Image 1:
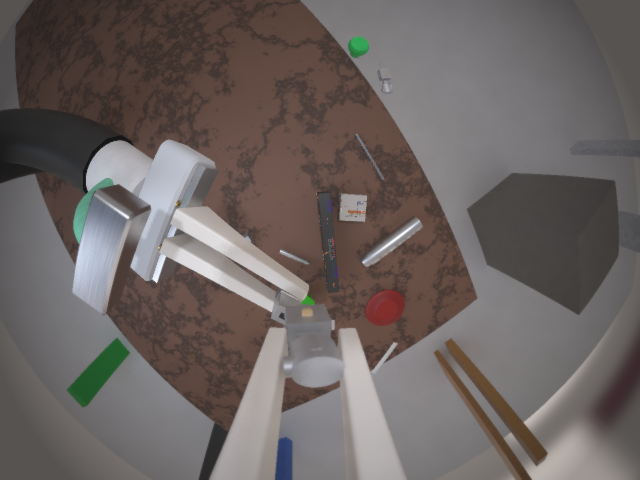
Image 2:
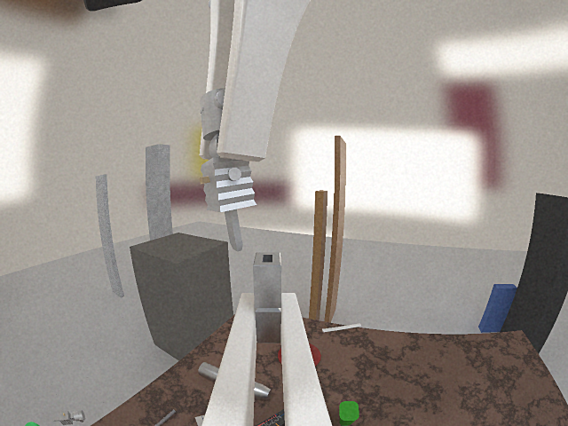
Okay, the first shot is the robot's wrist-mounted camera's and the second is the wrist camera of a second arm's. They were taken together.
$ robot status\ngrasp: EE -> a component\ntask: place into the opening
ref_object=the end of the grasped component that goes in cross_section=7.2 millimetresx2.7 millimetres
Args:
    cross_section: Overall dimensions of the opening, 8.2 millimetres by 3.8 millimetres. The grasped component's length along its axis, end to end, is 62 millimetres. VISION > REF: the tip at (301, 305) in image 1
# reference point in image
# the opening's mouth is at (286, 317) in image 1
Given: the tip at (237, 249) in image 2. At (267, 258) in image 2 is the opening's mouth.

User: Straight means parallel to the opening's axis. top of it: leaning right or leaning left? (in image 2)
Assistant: left
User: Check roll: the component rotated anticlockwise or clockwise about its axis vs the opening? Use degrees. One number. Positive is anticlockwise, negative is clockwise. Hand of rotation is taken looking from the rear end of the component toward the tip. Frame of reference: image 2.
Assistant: 31
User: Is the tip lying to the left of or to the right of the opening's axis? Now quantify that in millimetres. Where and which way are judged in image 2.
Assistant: Left, 11.8 mm
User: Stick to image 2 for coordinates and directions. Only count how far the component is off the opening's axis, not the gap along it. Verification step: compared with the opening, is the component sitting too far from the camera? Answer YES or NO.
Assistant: YES
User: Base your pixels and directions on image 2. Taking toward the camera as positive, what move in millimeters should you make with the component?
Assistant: 4.3 mm
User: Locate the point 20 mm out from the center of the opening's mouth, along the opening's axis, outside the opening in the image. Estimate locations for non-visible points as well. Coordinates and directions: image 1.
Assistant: (284, 337)
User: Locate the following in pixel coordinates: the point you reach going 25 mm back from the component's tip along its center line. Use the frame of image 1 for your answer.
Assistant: (306, 325)
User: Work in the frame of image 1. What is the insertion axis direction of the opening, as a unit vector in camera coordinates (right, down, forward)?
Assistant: [-0.07, -0.23, 0.97]
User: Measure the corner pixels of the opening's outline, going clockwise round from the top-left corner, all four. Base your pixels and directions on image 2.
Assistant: (263, 254), (272, 254), (272, 262), (262, 262)
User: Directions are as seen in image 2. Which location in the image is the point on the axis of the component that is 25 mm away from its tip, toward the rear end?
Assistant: (226, 187)
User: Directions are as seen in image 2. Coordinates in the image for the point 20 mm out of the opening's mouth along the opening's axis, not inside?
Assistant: (267, 206)
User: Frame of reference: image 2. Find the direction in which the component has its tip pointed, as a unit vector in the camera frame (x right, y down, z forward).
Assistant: [0.13, 0.98, 0.15]
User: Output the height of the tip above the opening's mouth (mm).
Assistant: 2.2 mm
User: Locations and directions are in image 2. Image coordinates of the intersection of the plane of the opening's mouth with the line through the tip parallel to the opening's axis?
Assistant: (237, 255)
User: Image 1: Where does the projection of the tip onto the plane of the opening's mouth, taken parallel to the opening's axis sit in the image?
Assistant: (301, 304)
